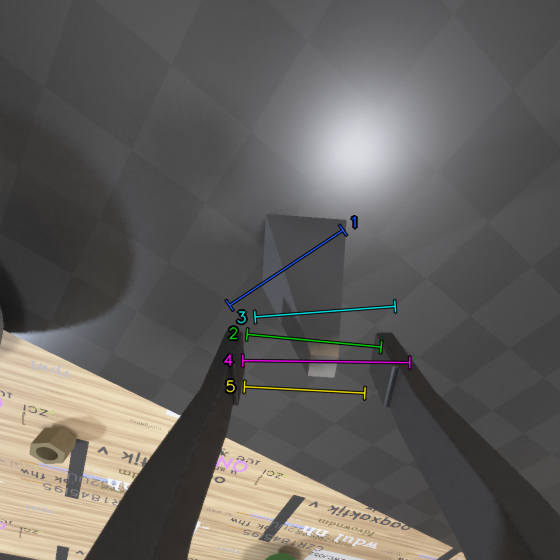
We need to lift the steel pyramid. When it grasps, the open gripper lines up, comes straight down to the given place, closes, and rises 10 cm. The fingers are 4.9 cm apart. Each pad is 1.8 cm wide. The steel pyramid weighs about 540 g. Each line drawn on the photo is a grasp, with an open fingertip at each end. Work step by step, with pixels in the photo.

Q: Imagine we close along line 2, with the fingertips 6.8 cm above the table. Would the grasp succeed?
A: Open fingertips: (247, 334) and (381, 347)
Way in: clear.
The fingers overlap it by 2.3 cm from their tips.
Width at the pads: 1.6 cm
Once gripped, the pads press on it about 10° from head-on.
Weight: about 540 g
Center of mass: (305, 273), 0.4 cm horizontally from the middle of where it's gripped
The pads can hold that.
Answer: Yes
